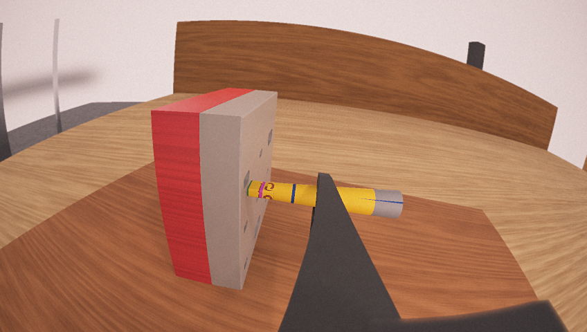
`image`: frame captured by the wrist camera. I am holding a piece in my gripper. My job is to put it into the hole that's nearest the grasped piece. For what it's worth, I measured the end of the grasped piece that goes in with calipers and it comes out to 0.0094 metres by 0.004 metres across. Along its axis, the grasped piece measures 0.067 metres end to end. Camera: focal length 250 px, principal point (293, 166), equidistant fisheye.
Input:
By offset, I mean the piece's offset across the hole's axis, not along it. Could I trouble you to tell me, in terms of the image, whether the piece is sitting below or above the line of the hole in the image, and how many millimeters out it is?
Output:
Below, 3.6 mm
